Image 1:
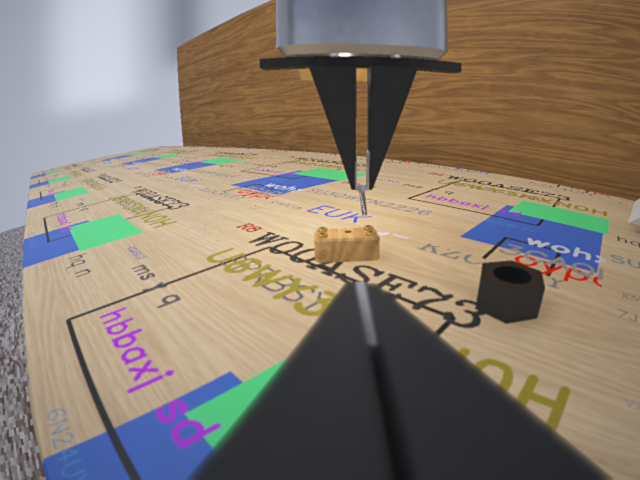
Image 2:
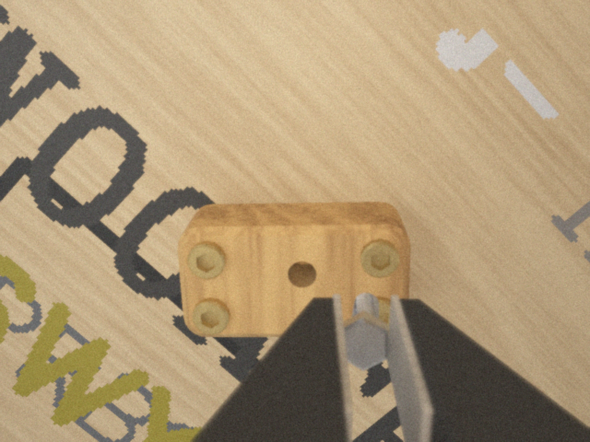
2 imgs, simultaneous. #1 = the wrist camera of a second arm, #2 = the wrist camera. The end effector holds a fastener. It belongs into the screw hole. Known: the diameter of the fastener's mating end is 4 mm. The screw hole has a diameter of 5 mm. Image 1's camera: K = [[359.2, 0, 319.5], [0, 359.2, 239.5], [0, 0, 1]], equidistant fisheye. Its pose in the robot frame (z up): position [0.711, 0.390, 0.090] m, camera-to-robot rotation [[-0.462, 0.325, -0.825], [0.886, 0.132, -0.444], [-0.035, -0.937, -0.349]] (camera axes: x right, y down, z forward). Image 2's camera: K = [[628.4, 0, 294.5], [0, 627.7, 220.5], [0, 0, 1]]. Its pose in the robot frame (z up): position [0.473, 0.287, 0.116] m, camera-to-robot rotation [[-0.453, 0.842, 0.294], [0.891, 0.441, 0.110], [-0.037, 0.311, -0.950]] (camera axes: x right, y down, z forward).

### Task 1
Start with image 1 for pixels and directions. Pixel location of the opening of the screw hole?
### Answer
(348, 231)
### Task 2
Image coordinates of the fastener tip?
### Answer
(364, 215)
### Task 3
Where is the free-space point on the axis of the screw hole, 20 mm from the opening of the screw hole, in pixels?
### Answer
(347, 201)
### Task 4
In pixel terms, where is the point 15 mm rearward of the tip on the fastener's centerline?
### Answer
(361, 191)
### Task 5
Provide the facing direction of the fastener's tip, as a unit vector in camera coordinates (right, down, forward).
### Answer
[0.13, 0.97, 0.18]
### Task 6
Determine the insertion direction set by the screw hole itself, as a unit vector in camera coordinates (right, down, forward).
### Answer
[0.04, 0.94, 0.35]
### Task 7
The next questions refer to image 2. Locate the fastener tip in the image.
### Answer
(366, 304)
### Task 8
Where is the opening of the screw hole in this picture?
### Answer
(302, 274)
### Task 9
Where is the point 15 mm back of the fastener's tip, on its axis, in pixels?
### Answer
(364, 335)
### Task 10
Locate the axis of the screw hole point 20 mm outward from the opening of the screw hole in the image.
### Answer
(298, 329)
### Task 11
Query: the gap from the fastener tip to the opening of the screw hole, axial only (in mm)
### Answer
10.7 mm
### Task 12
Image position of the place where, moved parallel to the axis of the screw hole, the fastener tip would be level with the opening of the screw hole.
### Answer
(362, 277)
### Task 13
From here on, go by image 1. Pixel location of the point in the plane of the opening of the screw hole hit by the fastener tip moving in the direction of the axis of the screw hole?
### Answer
(364, 231)
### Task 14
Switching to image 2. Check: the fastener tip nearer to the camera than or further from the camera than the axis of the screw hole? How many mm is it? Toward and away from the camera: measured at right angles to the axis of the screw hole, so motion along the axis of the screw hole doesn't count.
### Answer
Further, 1.0 mm
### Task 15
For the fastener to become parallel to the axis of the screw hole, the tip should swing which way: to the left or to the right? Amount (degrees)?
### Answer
Left, 4.9°
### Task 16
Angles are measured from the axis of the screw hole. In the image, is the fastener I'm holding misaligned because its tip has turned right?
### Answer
Yes
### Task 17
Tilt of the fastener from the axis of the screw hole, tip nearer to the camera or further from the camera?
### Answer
Further
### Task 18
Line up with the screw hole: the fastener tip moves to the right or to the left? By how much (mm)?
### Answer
Left, 10.4 mm
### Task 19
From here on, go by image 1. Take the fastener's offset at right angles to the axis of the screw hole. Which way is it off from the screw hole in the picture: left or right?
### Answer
Right
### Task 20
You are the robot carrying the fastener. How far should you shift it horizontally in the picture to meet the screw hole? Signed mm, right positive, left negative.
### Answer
-10.4 mm
